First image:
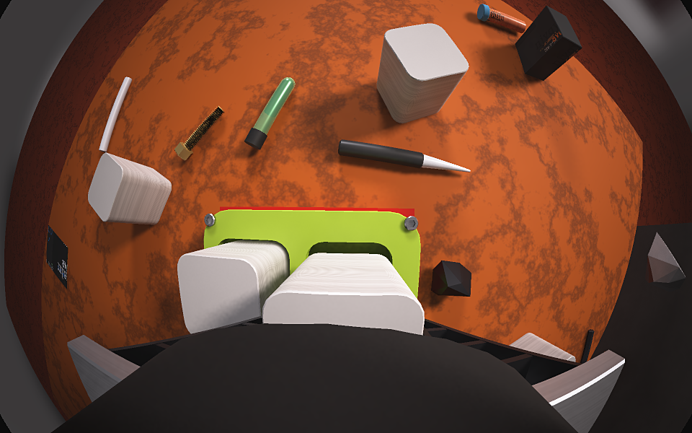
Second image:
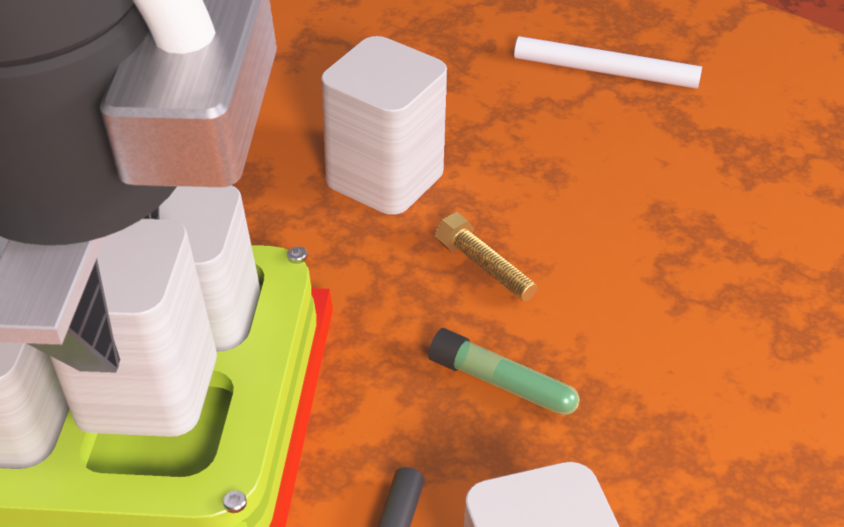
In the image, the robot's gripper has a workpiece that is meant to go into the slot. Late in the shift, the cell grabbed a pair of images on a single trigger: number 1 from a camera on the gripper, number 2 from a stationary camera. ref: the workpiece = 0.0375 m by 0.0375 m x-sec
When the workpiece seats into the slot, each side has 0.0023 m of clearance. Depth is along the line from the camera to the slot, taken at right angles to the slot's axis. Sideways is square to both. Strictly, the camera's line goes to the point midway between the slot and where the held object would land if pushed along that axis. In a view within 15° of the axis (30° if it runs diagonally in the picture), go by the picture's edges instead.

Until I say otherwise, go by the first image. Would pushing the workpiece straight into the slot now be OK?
Yes. It's lined up and straight, so push it straight in.
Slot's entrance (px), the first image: (348, 285)
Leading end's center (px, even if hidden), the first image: (346, 296)
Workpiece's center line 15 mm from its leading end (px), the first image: (345, 309)
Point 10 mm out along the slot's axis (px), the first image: (348, 291)
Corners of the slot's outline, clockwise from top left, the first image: (305, 241), (393, 242), (389, 323), (306, 321)
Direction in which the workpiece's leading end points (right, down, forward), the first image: [0.03, -0.02, 1.00]
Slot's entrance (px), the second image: (157, 420)
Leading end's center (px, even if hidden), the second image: (147, 386)
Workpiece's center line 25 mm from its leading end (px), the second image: (129, 329)
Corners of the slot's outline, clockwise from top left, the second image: (110, 366), (239, 371), (209, 478), (71, 471)
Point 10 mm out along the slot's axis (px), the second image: (151, 398)
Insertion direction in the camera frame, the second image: [0.07, 0.72, 0.69]
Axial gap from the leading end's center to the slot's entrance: 15.0 mm
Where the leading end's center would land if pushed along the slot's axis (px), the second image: (156, 418)
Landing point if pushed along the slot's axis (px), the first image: (347, 285)
